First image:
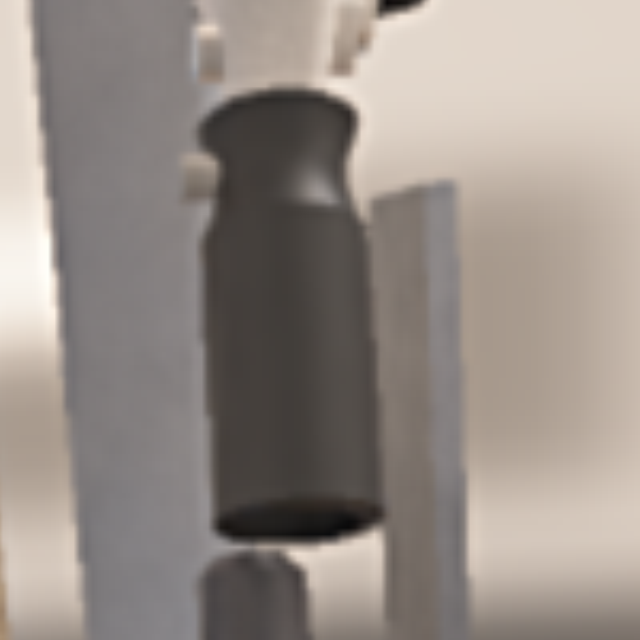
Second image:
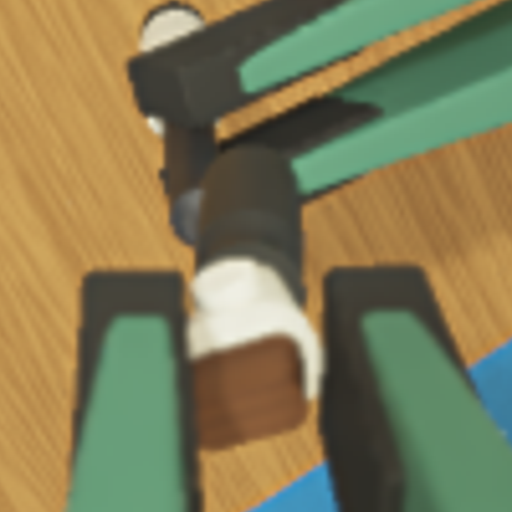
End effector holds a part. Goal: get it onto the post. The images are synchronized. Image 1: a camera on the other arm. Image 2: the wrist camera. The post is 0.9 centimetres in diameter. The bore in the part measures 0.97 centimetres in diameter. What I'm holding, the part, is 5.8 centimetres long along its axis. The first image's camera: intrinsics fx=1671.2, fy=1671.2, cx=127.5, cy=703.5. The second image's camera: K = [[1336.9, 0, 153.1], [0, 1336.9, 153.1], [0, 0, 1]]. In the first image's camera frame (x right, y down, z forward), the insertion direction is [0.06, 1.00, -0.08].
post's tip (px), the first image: [249, 555]
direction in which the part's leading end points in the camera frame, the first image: [0.03, 0.98, -0.17]
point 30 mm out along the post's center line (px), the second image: [218, 326]
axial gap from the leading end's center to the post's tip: 1 mm

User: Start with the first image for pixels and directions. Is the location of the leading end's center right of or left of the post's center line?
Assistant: right

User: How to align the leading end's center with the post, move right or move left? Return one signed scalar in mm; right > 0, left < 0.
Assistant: -4
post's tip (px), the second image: [203, 224]
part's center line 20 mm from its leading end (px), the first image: [285, 277]
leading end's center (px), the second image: [251, 190]
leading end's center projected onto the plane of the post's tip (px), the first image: [299, 536]
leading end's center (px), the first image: [298, 525]

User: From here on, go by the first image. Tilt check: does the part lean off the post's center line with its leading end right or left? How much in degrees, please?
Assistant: 1 degree left
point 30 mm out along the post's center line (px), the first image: [224, 192]

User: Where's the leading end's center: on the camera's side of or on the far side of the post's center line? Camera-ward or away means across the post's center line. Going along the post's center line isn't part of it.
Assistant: camera's side
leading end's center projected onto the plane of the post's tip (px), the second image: [250, 188]
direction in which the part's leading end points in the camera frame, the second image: [0.08, -0.34, 0.94]
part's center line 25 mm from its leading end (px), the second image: [249, 268]

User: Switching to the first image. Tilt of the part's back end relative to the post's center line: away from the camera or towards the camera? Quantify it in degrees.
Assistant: 6 degrees away

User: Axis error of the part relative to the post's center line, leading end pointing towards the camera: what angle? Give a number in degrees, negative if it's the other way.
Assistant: 6

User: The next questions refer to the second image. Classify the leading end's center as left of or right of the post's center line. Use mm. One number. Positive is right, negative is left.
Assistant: 7
